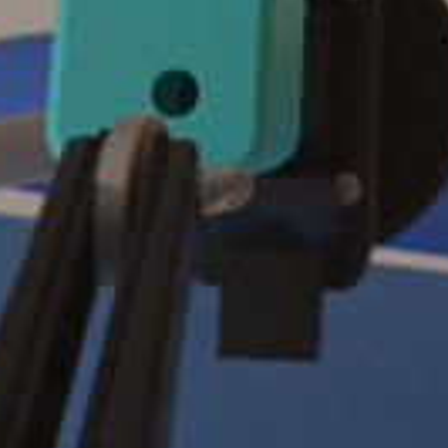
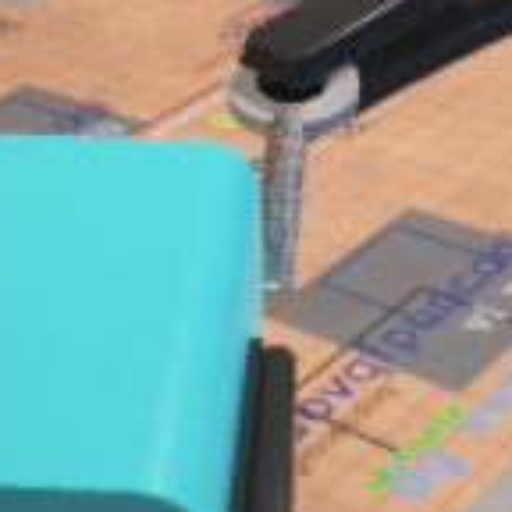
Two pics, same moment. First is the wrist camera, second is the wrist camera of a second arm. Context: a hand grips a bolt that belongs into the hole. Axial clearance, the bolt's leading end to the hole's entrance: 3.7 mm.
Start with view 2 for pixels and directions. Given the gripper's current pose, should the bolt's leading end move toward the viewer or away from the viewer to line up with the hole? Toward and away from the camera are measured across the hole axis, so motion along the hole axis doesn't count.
toward
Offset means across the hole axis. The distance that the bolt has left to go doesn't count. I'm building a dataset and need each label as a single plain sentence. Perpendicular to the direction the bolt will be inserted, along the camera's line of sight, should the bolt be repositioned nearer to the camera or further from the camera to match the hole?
It should be repositioned nearer to the camera.
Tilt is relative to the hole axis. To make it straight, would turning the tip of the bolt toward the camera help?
Yes
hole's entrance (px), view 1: [175, 93]
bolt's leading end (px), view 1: [233, 184]
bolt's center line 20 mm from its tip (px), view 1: [171, 196]
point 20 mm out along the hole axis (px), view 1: [138, 88]
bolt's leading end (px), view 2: [268, 303]
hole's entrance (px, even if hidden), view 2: [164, 262]
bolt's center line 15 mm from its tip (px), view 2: [281, 184]
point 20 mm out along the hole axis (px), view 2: [191, 131]
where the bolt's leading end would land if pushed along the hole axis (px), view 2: [265, 332]
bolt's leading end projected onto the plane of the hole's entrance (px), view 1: [238, 183]
